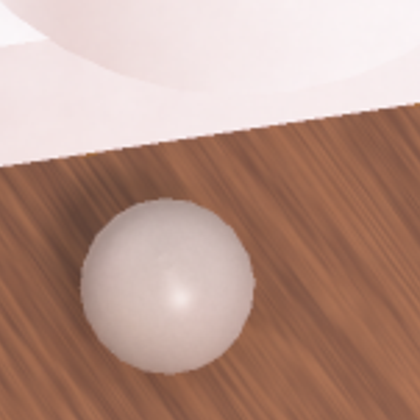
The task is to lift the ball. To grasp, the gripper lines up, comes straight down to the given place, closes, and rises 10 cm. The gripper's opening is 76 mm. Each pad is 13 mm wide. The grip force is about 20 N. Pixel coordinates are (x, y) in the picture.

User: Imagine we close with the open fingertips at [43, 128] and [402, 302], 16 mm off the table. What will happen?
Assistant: It slips out as the fingers close.
